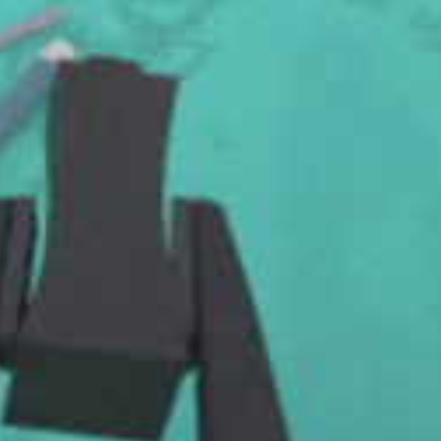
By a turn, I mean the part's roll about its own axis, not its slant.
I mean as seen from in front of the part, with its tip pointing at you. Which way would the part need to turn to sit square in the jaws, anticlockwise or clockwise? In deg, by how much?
11° clockwise
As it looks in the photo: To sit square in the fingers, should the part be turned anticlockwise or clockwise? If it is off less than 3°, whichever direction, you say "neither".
anticlockwise
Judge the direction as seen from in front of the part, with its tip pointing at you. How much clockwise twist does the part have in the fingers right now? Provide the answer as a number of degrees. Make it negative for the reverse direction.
-11
